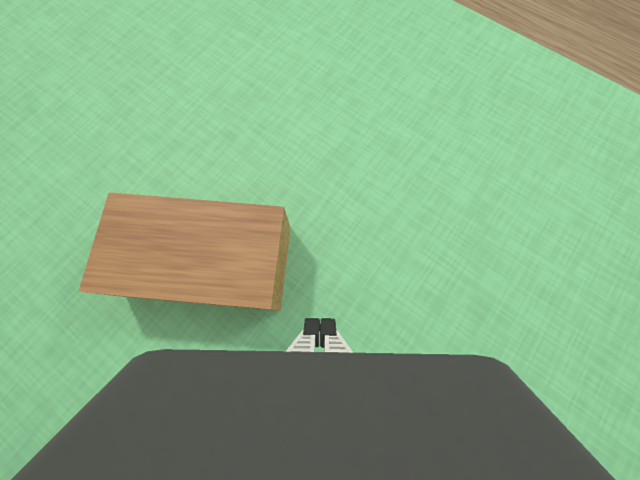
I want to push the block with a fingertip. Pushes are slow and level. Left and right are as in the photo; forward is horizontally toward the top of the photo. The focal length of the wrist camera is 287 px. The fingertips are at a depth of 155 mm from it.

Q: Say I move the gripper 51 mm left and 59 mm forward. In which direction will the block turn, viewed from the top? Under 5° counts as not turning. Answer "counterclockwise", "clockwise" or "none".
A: counterclockwise

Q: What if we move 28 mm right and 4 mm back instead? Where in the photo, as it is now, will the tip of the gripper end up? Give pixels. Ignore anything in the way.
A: (373, 332)
